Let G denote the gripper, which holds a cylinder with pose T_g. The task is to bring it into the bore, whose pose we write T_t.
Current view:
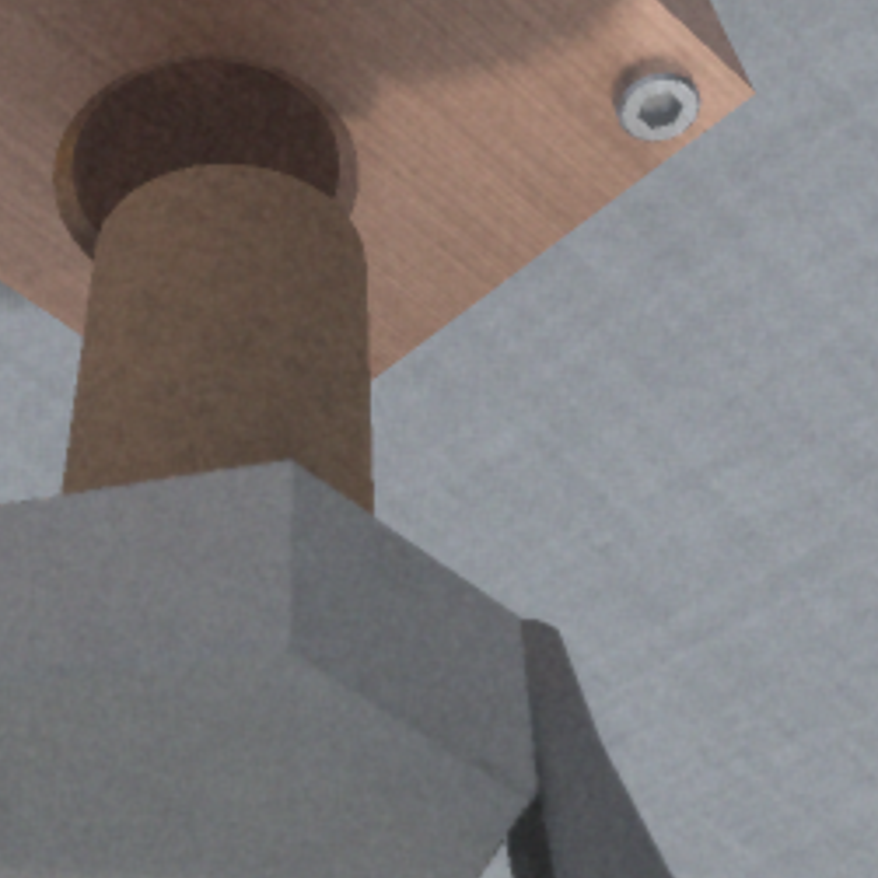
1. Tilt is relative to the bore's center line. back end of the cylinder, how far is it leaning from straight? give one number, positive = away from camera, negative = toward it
+4°

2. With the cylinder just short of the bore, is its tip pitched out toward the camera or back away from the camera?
Out toward the camera

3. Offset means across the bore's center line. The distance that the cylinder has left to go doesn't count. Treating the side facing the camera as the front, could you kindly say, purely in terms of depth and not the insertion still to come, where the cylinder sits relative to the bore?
Behind it

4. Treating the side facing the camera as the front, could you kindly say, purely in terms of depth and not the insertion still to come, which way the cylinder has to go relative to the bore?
Toward the front

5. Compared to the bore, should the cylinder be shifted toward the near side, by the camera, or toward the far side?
Toward the near side, 3.3 mm.

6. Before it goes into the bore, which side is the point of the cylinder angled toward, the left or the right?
It's angled toward the right.

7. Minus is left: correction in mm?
-1.5 mm

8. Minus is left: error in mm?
1.5 mm
